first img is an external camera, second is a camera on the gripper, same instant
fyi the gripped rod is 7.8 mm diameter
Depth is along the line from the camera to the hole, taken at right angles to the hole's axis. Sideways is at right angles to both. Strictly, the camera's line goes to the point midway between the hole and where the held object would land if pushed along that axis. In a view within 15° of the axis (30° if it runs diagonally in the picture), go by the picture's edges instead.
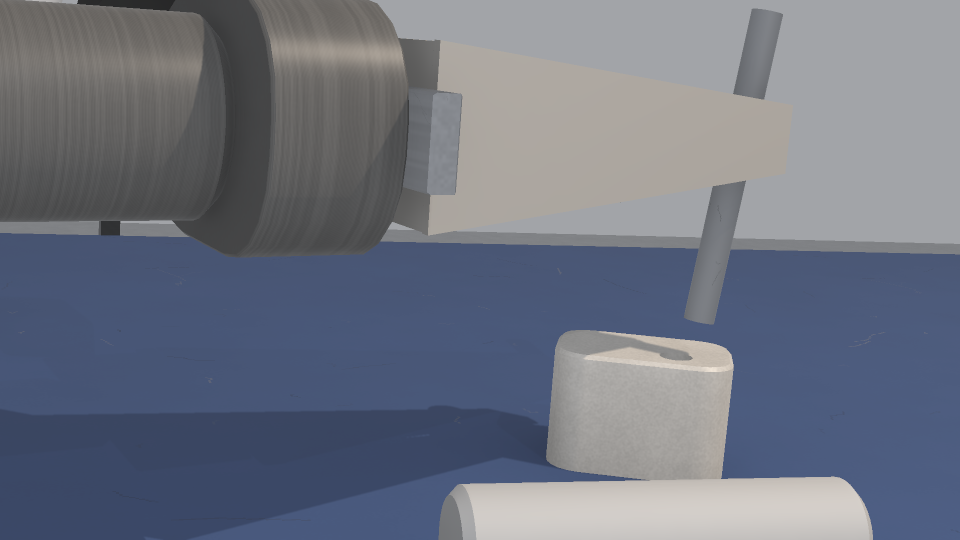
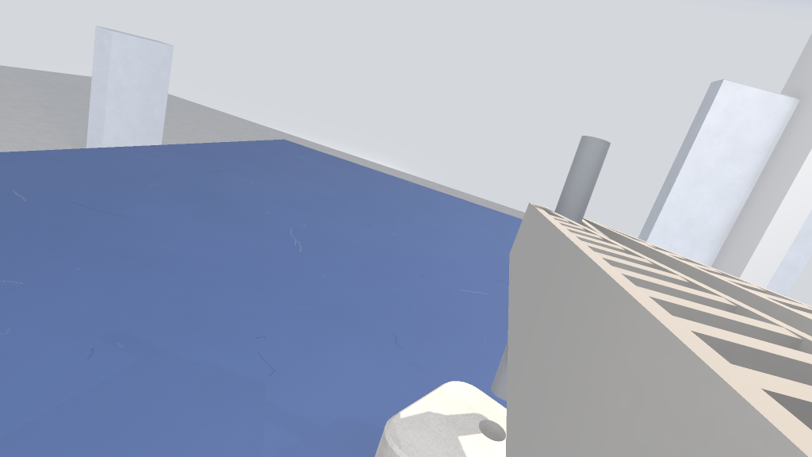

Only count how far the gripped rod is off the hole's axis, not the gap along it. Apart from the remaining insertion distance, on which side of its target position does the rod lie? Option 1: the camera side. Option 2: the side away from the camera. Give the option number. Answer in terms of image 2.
2
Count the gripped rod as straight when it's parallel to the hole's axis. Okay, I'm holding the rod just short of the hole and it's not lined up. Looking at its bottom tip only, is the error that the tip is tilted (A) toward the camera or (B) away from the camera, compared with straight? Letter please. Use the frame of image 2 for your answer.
A
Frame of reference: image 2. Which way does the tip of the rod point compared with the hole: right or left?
Right
